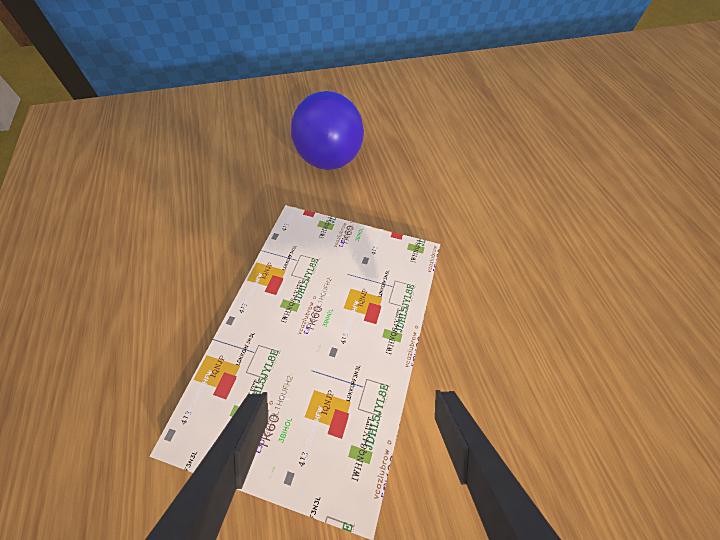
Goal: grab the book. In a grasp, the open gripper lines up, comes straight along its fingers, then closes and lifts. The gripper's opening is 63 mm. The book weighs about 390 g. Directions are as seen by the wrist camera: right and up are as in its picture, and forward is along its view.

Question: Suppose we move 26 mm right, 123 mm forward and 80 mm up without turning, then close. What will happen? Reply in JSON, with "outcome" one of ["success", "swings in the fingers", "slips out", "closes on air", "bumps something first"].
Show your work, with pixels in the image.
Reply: Open fingertips: (348, 230) and (434, 230)
Their height above the table: 33 mm
Way in: clear.
Between the pads: nothing. They close 11 mm short of it.
Answer: {"outcome": "closes on air"}

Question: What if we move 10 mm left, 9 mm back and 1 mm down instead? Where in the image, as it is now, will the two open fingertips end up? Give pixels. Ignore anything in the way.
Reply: (233, 419) and (413, 417)

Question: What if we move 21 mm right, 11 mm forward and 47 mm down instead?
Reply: (325, 510) and (478, 507)

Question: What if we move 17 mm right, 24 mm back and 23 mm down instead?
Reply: (304, 511) and (506, 506)
